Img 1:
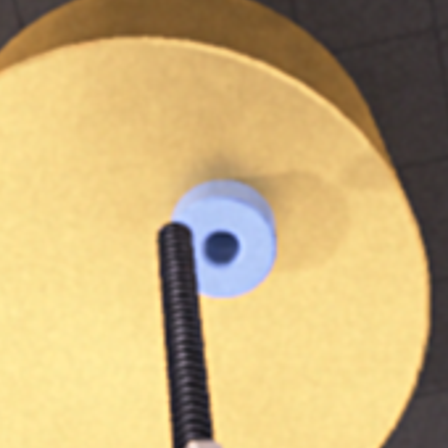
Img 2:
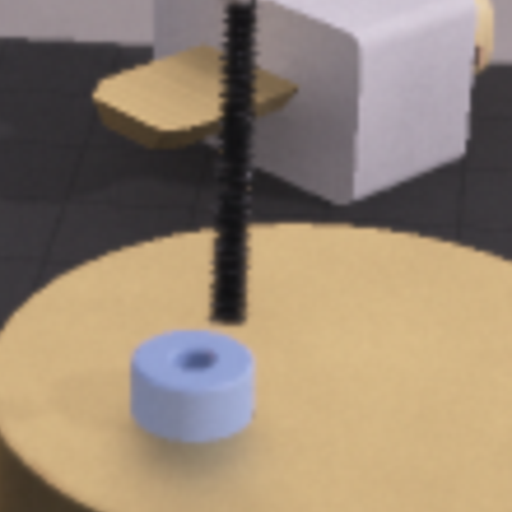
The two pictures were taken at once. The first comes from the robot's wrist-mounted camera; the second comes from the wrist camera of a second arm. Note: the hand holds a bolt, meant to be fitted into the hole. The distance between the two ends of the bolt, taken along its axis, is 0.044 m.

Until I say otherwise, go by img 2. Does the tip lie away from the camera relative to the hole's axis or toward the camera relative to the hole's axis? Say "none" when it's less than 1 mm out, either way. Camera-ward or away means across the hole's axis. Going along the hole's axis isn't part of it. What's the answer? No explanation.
Toward

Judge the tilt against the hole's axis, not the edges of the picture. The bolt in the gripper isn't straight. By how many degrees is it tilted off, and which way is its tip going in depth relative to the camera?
20°, tip toward the camera

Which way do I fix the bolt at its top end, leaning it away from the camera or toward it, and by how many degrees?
Toward the camera, 20°
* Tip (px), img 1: (174, 234)
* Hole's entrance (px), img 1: (222, 249)
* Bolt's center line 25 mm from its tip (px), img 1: (190, 411)
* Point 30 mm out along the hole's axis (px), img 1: (218, 368)
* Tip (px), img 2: (227, 322)
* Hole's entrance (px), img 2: (192, 358)
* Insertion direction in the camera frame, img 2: [0.05, 0.86, 0.51]
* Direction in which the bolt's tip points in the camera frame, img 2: [-0.02, 0.98, 0.18]
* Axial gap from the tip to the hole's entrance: 7 mm
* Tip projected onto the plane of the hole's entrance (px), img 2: (225, 388)
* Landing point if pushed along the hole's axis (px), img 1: (177, 211)

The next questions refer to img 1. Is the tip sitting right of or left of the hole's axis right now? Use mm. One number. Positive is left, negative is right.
5

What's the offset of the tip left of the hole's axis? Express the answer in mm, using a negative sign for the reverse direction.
5
